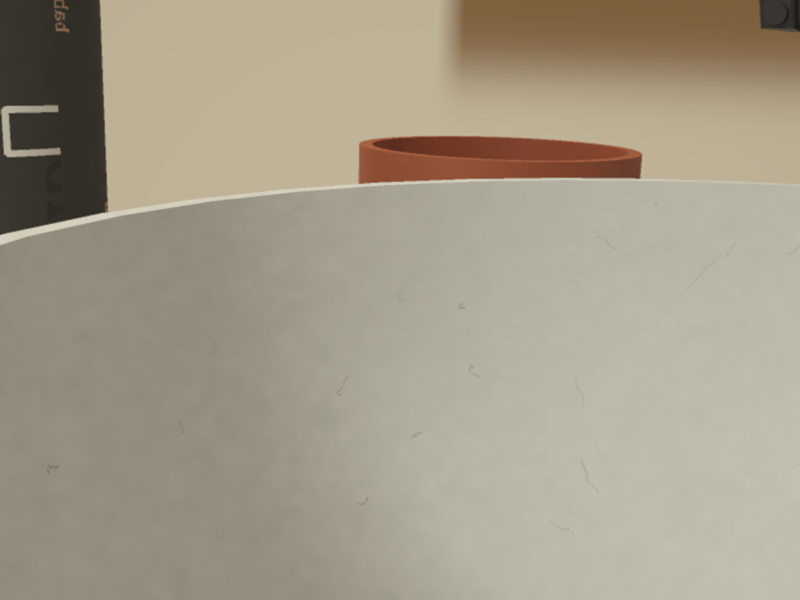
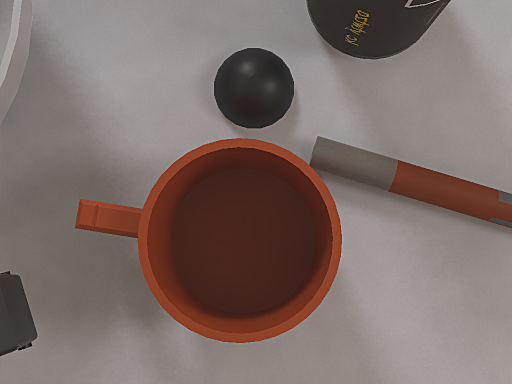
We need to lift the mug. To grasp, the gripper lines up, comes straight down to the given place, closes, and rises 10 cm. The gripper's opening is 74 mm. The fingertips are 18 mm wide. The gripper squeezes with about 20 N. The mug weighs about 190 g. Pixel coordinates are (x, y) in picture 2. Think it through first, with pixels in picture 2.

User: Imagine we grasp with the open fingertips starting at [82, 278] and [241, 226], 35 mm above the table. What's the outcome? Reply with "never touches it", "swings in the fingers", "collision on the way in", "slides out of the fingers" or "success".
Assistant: Way in: clear.
The fingers overlap it by 44 mm from their tips.
Width at the pads: 6 mm
Once gripped, the pads press on it about 5° from head-on.
Weight: about 190 g
Center of mass: [228, 237], 31 mm horizontally from the middle of where it's gripped
The pads can hold that.
Answer: success
